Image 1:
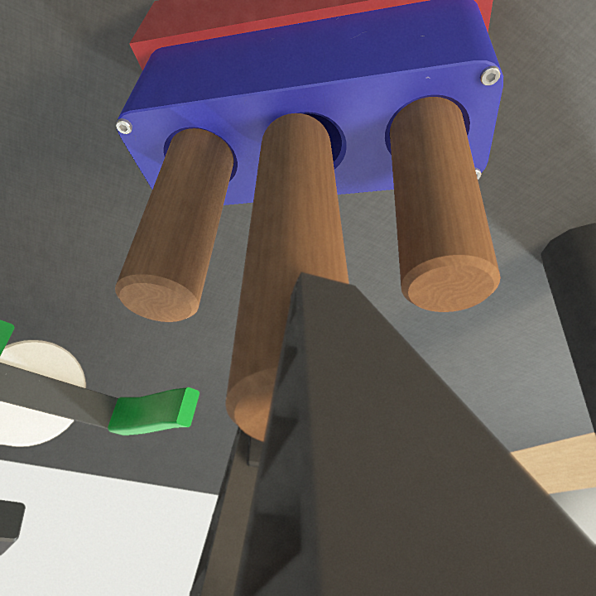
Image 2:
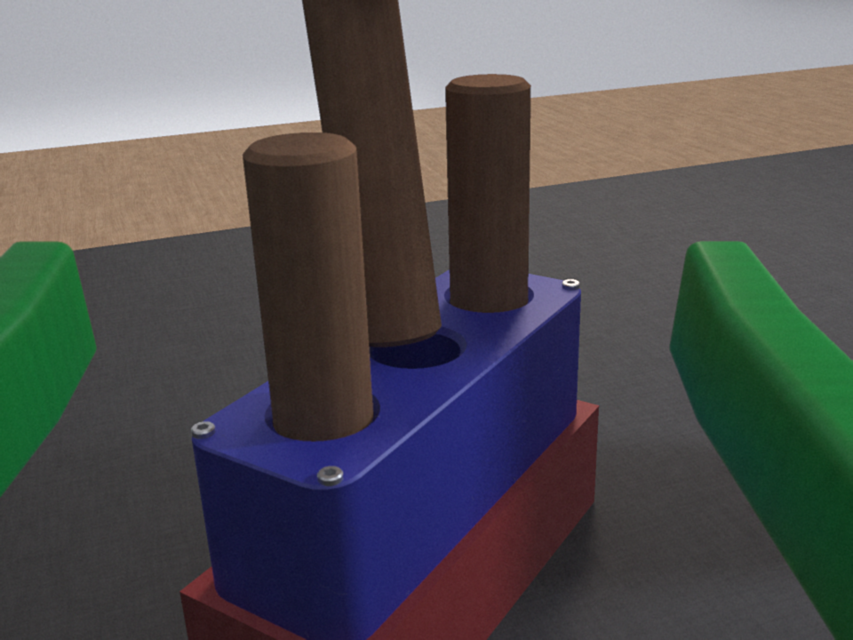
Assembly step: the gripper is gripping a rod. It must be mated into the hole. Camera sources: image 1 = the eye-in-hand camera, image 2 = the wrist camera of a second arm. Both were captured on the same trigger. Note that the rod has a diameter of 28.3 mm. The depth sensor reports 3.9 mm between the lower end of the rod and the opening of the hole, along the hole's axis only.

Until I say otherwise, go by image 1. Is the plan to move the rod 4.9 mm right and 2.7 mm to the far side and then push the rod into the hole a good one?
No. Tilt the rod's tail end 3 deg left and 13 deg to the far side, pivoting on its tip. Then make that move, and slide it straight in.
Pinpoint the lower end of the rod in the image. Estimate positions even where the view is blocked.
(295, 146)
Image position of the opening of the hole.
(307, 147)
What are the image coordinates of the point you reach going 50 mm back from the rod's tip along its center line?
(295, 213)
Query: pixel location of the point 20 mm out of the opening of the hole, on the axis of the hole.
(304, 179)
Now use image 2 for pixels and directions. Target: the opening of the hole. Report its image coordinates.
(416, 345)
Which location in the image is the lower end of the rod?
(398, 336)
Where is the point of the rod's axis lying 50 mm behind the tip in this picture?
(376, 180)
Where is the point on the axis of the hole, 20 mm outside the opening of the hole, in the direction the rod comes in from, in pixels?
(413, 288)
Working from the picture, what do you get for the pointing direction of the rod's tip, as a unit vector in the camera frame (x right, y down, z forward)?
[0.13, 0.97, 0.21]
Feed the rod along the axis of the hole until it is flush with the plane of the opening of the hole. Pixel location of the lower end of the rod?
(399, 347)
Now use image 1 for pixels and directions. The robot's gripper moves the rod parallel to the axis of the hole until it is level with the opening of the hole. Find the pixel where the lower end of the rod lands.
(296, 140)
